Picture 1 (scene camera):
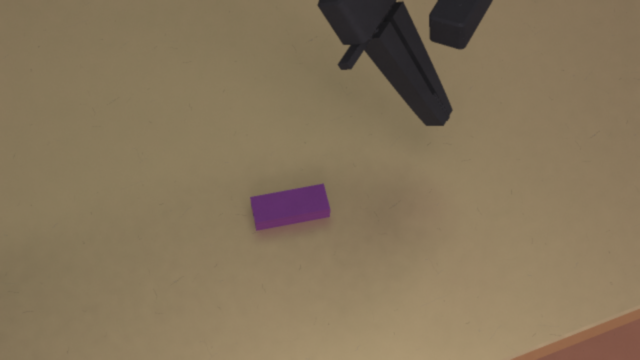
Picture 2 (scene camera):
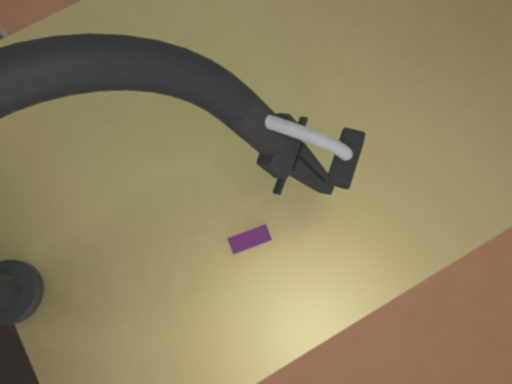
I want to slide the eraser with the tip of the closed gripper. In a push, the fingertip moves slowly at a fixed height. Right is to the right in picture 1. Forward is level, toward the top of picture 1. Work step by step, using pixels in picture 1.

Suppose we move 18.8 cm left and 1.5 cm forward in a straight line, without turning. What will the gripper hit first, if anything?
Path of the gripper's tip: (440, 119) to (193, 102)
Height above the table: 6.6 cm to 6.6 cm
Nothing is in the way.
Answer: Nothing
